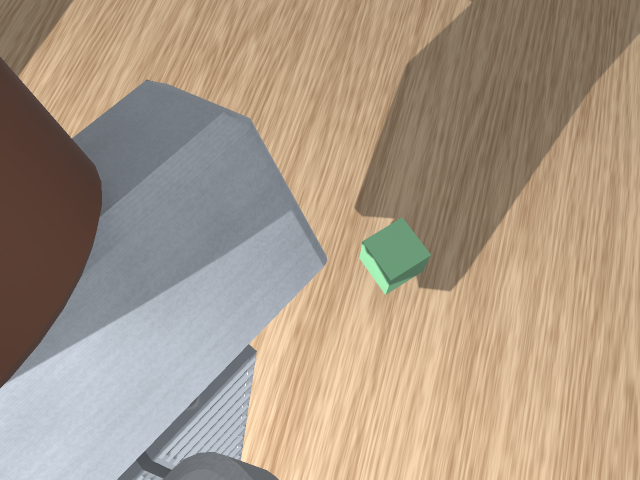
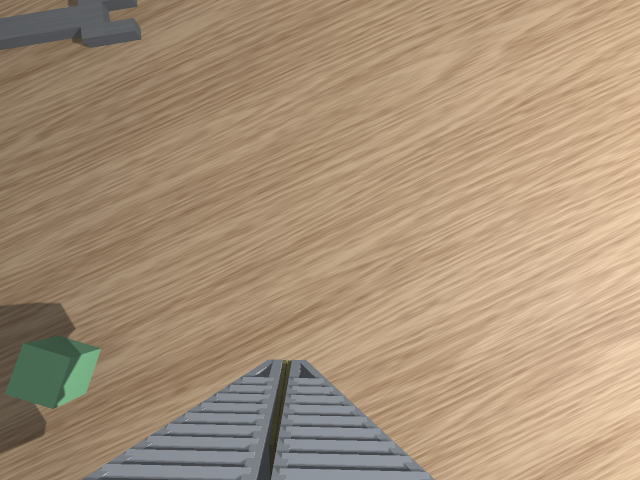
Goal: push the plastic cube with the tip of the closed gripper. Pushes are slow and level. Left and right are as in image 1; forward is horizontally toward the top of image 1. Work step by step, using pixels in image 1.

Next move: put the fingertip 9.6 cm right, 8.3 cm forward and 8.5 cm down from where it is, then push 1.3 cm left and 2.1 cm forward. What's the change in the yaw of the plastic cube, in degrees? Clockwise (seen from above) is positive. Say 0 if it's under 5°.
Center of mass: [393, 256]
Path: [442, 304] to [413, 265]
Looking along the push, its line passes 0.6 cm right of the center of mass.
Pushing on the right turns it counterclockwise.
Answer: -15
